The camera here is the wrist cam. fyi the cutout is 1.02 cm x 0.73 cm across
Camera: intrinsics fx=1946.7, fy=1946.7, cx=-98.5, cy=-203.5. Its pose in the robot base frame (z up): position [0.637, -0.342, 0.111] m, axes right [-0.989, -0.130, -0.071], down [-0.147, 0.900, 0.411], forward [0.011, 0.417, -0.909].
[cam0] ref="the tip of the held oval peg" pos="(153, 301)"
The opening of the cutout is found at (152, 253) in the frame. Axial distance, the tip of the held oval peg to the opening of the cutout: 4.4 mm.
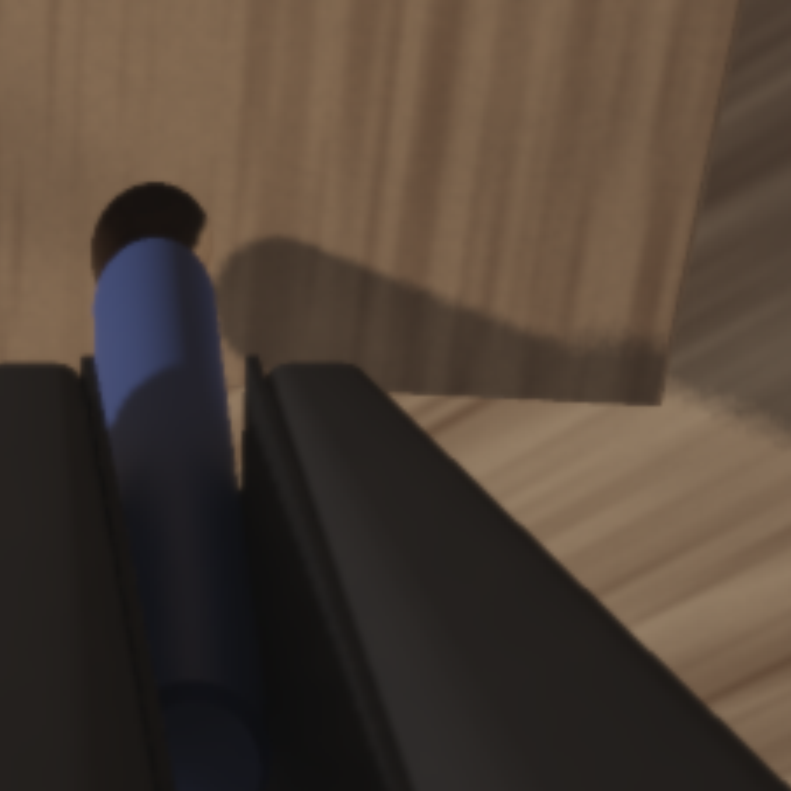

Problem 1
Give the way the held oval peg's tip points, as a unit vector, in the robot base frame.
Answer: [0.01, 0.00, -1.00]
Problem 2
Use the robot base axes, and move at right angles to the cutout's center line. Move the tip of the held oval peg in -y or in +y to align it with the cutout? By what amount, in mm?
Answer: 0 mm
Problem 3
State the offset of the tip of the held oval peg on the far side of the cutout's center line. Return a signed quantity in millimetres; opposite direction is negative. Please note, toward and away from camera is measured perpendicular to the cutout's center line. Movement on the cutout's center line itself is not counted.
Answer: 0
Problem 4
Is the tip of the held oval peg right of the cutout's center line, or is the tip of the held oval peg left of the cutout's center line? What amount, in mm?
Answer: 0 mm
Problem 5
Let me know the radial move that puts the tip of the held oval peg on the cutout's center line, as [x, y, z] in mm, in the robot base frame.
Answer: [-0.1, -0.1, 0.0]
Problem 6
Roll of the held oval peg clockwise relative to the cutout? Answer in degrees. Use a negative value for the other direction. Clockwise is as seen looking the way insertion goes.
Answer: 0
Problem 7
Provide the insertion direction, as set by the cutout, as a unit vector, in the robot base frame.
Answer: [0.00, 0.00, -1.00]
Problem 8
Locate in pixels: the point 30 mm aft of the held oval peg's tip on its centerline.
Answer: (189, 750)
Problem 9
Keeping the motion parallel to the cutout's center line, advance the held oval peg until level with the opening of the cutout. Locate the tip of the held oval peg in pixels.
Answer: (150, 253)
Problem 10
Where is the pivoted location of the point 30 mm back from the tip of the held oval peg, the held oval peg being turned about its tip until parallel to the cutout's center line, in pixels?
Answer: (185, 750)
